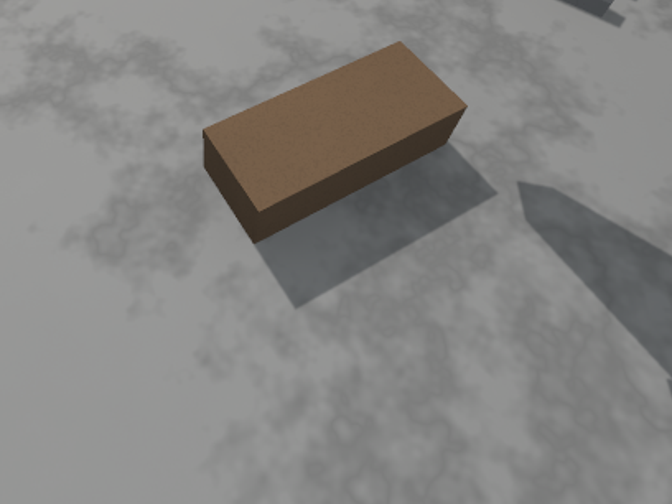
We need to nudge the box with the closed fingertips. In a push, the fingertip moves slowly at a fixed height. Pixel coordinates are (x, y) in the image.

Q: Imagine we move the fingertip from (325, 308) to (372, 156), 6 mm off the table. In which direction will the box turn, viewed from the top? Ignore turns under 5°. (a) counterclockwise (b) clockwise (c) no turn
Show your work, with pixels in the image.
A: In the image, it goes mostly up.
The center of mass is at (330, 137). Projected to the push's height, it's at (327, 147).
The push's line passes right of the center of mass.
Pushing up, right of the center of mass, turns it counterclockwise.
Answer: a
